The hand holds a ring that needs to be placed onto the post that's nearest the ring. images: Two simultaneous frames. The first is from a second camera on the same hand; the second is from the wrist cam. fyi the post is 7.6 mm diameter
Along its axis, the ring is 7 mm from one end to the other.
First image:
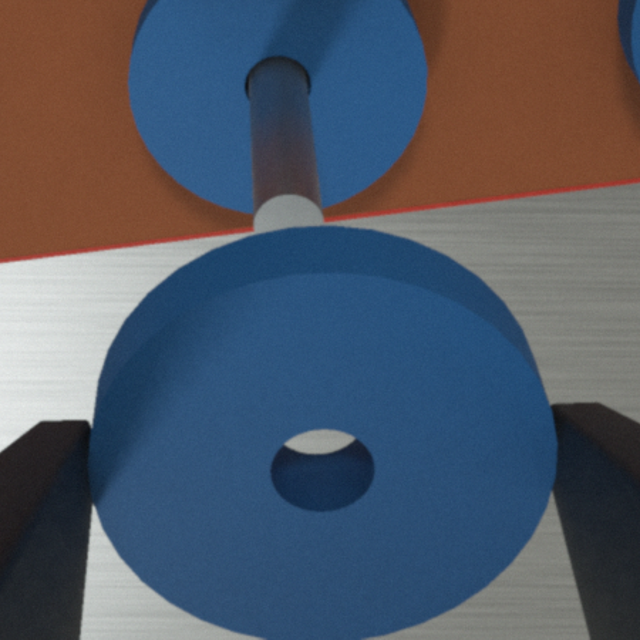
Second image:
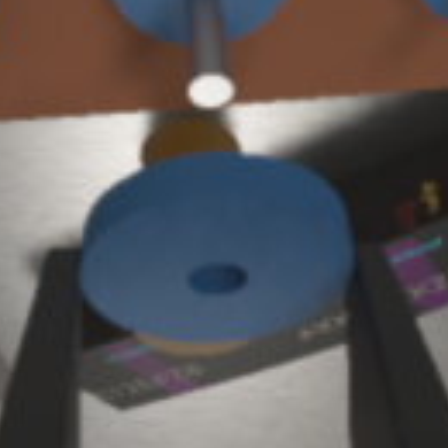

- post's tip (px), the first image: (288, 225)
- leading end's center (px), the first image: (317, 414)
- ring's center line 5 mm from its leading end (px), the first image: (320, 452)
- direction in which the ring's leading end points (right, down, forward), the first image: [-0.01, -0.43, 0.90]
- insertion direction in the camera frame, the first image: [-0.01, -0.43, 0.90]
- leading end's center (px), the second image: (214, 237)
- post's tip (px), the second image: (211, 91)
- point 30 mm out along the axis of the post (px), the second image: (222, 229)
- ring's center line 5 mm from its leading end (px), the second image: (216, 265)
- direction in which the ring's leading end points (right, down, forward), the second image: [0.00, -0.66, 0.75]
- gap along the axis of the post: 32 mm
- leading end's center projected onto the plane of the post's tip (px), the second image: (204, 89)
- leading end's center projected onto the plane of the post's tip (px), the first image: (300, 228)
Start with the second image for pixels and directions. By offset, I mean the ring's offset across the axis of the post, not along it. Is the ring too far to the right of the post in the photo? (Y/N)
N
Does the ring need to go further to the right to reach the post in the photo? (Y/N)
Y
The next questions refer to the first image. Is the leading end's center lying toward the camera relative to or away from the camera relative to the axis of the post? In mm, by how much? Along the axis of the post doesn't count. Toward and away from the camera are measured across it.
away, 1 mm
